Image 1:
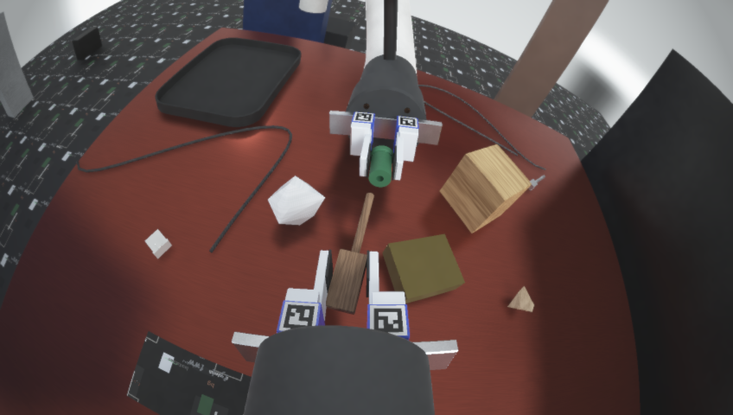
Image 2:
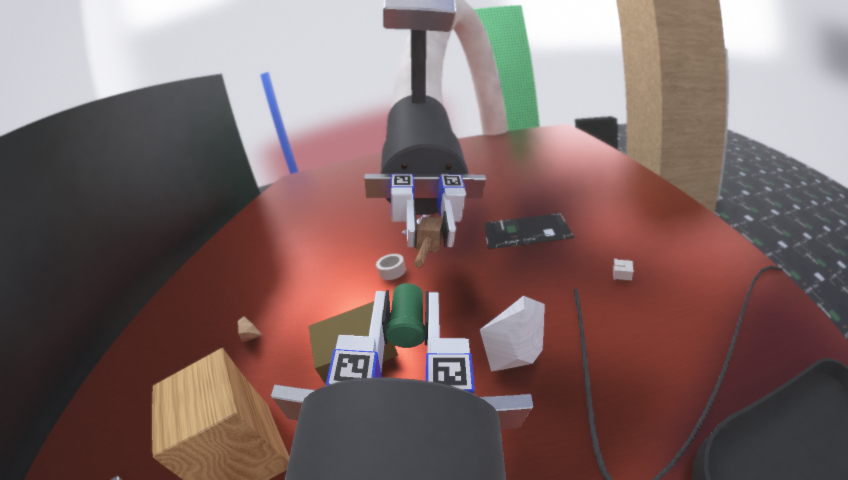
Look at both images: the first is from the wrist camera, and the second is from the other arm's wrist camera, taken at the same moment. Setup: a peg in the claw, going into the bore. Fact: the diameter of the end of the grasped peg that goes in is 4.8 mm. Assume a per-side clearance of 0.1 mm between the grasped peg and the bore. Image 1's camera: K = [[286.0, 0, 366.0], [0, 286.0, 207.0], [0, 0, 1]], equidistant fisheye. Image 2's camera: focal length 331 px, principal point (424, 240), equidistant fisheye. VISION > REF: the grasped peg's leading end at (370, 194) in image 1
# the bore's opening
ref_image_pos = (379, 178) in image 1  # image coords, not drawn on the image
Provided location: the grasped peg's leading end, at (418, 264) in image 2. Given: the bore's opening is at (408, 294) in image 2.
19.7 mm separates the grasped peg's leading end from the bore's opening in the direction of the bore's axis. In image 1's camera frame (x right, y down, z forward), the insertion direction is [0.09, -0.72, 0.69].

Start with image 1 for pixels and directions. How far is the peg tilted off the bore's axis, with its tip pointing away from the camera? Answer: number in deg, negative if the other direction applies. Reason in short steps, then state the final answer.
If it were straight, the peg would be seen about 44° from end-on
It's seen about 62° from end-on
Its back end leans 62 - 44 = 18° away from the camera, so its tip points toward the camera
Answer: -18

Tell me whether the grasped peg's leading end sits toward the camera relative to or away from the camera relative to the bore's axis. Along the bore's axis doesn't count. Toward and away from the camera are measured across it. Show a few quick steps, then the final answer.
Image 1: tip at (370, 194), bore at (379, 178)
Image 2: tip at (418, 264), bore at (408, 294)
Let g be the gap along the axis, d the offset away from image 1's camera, and s the offset to the right in image 1
s ≈ -5.0 mm
In image 1 it looks 10.1 mm out along the axis: 0.65 g + 0.76 d + 0.02 s = 10.1
In image 2 it looks 16.8 mm out along the axis: 0.71 g - 0.7 d - 0.05 s = 16.8
Solving: g = 19.8 mm, d = -3.5 mm
Answer: Toward

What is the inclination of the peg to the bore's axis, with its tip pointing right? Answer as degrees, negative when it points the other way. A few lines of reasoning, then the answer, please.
Tip at (370, 194)
50 mm back along its center line: (350, 271)
If it were straight, that would be at (362, 262)
The difference has a component of 11.7 px left
At about 1.88 px/mm, that's 11.7 / 1.88 = 6.2 mm
Its back end leans asin(6.2 / 50) = 7° that way, so its tip points right
Answer: 7

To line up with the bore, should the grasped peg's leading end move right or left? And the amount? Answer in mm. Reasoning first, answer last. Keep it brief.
Tip at (370, 194), bore at (379, 178)
Gap along the axis ≈ 19.7 mm
Pushed straight in, it lands at (372, 173)
Its miss has a component of 7.5 px left
Scale that way ≈ 1.48 px/mm
Offset = 7.5 / 1.48 = 5.1 mm
Answer: Right, 5.1 mm

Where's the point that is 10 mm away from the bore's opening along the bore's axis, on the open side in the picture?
(379, 188)

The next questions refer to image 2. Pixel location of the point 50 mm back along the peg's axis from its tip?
(429, 236)

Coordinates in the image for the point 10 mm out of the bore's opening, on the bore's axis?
(408, 280)

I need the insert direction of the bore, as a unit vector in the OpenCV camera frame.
[-0.01, 0.59, -0.81]

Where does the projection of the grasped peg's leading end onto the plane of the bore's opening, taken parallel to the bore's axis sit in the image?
(418, 289)
